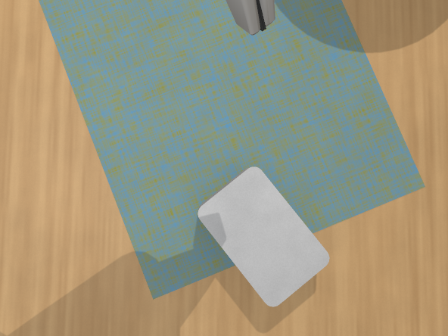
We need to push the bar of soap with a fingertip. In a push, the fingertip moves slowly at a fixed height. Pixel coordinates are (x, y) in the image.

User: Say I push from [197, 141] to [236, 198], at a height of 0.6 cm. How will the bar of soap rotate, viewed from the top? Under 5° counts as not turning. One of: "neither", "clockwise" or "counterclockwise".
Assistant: neither
